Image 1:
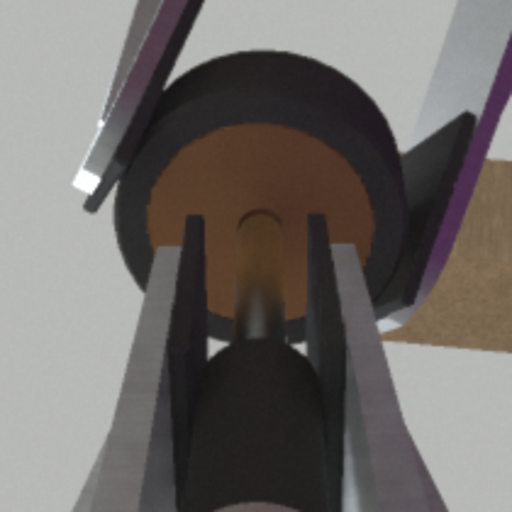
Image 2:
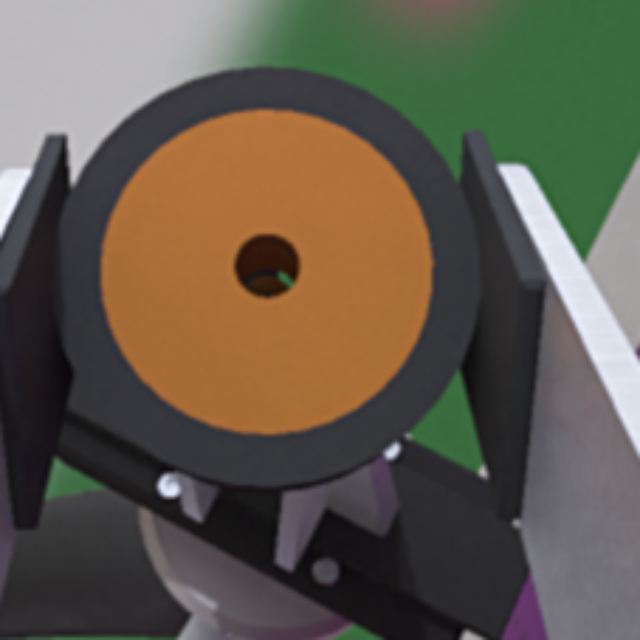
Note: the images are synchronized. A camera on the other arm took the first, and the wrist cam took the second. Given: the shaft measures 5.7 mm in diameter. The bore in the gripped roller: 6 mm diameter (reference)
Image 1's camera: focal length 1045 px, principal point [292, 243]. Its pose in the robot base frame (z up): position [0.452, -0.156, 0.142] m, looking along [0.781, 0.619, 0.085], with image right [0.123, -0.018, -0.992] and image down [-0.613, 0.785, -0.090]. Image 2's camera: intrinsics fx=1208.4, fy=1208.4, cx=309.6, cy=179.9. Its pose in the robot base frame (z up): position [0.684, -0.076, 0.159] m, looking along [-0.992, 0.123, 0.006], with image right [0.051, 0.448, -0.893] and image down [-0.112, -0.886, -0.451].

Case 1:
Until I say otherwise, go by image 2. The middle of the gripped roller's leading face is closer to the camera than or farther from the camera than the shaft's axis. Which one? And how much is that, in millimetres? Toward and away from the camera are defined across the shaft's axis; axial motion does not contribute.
0 mm
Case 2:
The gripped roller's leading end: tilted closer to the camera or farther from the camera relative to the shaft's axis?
Farther
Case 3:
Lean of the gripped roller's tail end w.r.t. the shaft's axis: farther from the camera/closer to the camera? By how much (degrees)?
Closer, 5°
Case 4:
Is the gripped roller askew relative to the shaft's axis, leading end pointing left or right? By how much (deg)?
0°
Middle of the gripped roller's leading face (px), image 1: [260, 229]
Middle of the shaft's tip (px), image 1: [260, 234]
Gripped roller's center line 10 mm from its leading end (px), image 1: [264, 194]
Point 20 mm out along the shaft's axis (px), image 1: [261, 178]
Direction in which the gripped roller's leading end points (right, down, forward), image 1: [-0.02, 0.49, -0.87]
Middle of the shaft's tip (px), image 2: [267, 302]
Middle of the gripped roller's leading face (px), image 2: [267, 297]
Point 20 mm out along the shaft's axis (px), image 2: [267, 238]
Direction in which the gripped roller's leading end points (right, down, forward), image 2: [-0.03, 0.29, 0.96]
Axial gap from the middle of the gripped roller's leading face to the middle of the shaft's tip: 2 mm
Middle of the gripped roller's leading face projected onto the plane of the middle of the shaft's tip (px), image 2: [267, 302]
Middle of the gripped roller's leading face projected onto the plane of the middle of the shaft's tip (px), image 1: [260, 234]
